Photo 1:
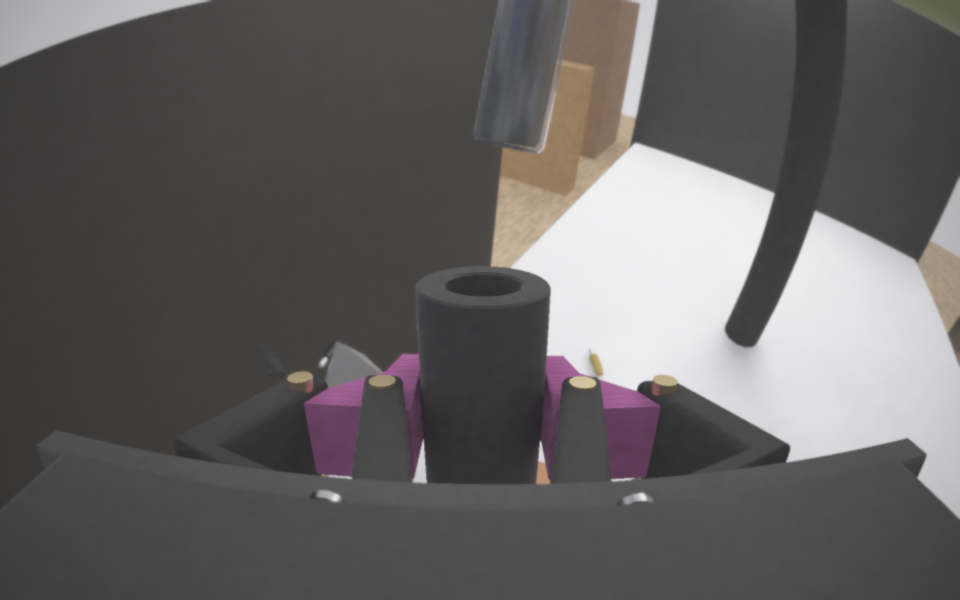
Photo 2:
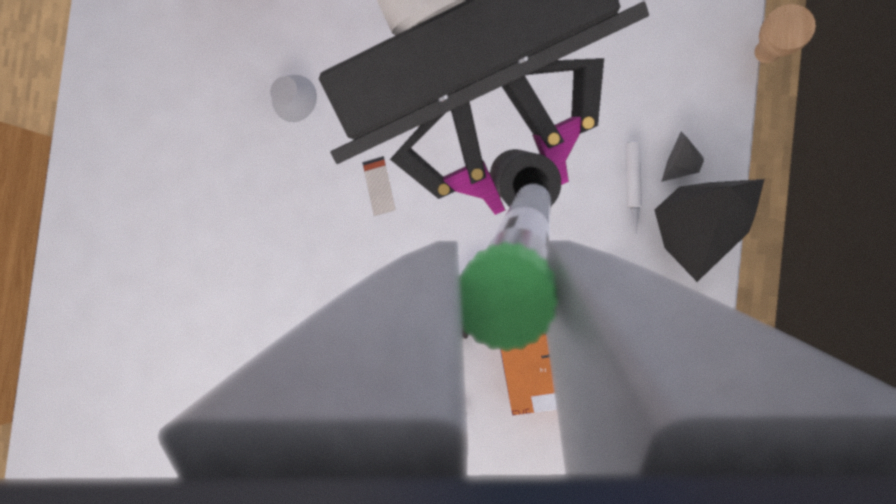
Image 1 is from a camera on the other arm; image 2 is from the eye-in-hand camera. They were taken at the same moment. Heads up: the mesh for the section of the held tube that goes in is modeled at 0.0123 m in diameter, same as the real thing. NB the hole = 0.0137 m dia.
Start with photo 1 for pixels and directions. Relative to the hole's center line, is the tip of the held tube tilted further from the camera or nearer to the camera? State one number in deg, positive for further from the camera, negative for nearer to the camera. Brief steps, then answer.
If it were straight, the held tube would be seen about 89° from end-on
It's seen about 86° from end-on
Its tail end leans 89 - 86 = 3° nearer to the camera, so its tip points further from the camera
So: +3
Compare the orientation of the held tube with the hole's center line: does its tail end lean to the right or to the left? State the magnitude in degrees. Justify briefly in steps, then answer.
Tip at (507, 145)
20 mm back along its center line: (530, 33)
If it were straight, that would be at (507, 32)
The difference has a component of 22.0 px to the right
At about 5.98 px/mm, that's 22.0 / 5.98 = 3.7 mm
Its tail end leans asin(3.7 / 20) = 11° that way, so its tip points to the left
So: 11° right
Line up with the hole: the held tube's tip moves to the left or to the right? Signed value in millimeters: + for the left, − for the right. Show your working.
Tip at (507, 145), hole at (483, 283)
Gap along the axis ≈ 23.9 mm
Pushed straight in, it lands at (505, 279)
Its miss has a component of 22.4 px to the right
Scale that way ≈ 5.6 px/mm
Offset = 22.4 / 5.6 = 4.0 mm
So: +4.0
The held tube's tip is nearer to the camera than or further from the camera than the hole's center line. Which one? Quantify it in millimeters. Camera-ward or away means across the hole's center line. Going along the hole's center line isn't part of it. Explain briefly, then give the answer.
Tip at (507, 145), hole at (483, 283)
Gap along the axis ≈ 23.9 mm
Pushed straight in, it lands at (505, 279)
Its miss has a component of 3.6 px further from the camera
Scale that way ≈ 1.64 px/mm
Offset = 3.6 / 1.64 = 2.2 mm
So: 2.2 mm further
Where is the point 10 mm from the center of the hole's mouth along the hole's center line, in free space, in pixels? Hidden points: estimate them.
(483, 227)
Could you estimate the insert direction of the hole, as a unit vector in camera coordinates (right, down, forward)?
[0.00, 0.94, 0.33]
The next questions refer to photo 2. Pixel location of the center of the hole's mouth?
(530, 184)
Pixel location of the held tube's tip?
(533, 201)
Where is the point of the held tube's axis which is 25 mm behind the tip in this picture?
(529, 213)
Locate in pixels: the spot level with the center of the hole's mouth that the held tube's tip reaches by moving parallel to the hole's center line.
(523, 194)
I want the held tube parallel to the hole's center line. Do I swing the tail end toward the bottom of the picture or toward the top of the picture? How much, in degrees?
1° up
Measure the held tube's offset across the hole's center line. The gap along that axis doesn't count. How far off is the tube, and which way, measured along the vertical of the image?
3.6 mm toward the bottom
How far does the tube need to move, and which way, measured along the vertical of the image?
3.6 mm toward the top
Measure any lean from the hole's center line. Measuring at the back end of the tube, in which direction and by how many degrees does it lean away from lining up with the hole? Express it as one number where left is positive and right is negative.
+11°
